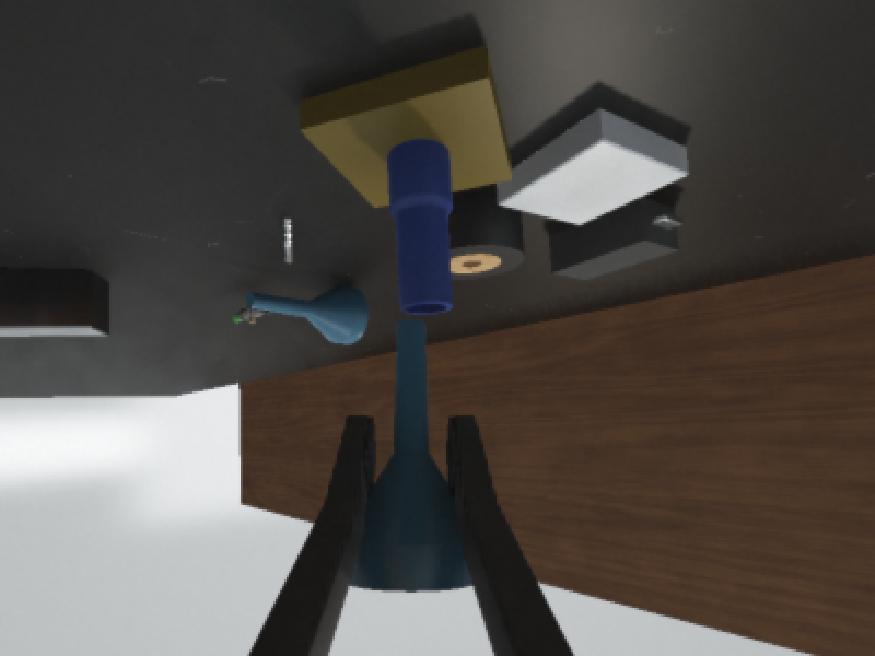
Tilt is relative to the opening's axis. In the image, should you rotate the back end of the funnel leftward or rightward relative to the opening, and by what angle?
Rightward, 3°

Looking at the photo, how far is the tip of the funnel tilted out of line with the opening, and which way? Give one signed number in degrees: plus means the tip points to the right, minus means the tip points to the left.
3°

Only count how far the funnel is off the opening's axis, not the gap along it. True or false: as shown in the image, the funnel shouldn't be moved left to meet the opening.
True

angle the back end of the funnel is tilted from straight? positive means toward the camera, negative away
+10°
